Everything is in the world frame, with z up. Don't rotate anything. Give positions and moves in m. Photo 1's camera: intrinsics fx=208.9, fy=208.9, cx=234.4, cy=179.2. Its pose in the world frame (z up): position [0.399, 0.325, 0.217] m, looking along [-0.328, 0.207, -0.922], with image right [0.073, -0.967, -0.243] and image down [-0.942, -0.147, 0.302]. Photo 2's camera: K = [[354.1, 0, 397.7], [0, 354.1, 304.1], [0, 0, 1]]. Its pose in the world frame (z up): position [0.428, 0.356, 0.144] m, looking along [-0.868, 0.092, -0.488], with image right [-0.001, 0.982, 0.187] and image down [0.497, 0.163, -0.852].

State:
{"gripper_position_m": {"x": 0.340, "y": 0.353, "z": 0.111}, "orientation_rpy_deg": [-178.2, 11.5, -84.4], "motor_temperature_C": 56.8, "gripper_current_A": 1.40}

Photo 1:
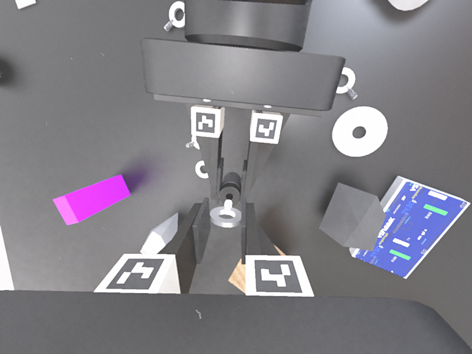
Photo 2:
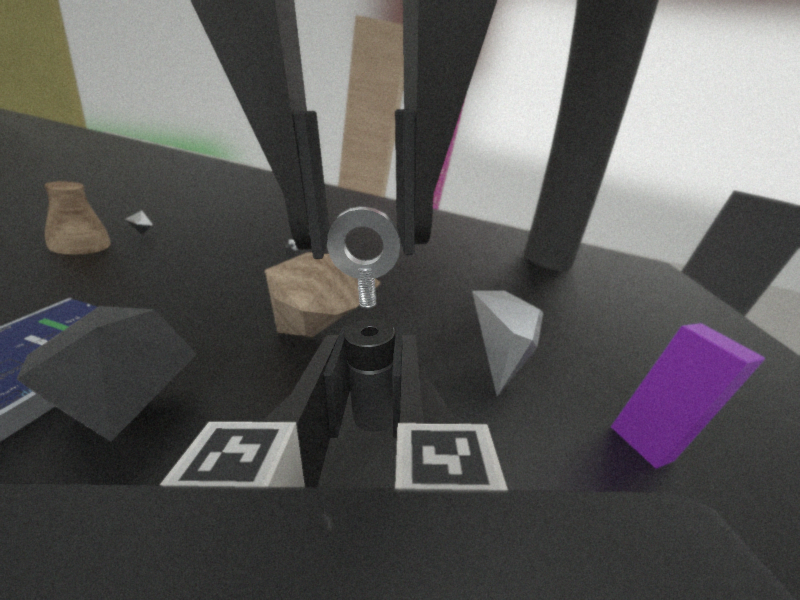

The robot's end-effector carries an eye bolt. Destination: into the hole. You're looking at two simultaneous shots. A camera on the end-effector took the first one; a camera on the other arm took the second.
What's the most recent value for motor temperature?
56.8 C

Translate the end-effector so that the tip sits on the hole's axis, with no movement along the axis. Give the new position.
{"x": 0.340, "y": 0.353, "z": 0.111}

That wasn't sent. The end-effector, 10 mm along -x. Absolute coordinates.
{"x": 0.330, "y": 0.353, "z": 0.111}
